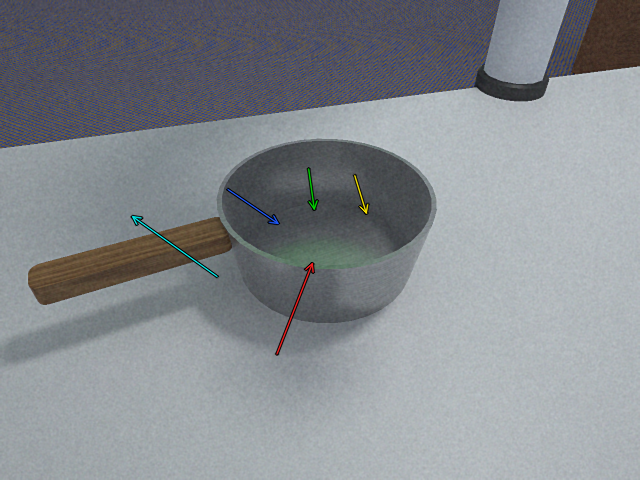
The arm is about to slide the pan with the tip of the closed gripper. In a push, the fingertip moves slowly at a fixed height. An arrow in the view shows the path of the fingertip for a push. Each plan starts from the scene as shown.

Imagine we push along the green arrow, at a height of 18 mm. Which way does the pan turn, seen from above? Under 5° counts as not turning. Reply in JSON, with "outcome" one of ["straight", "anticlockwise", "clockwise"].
{"outcome": "straight"}

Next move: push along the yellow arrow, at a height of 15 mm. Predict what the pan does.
It slides, and turns clockwise by about 15° (seen from above).

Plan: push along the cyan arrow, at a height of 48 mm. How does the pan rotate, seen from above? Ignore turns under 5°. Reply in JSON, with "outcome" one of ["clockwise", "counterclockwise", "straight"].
{"outcome": "clockwise"}
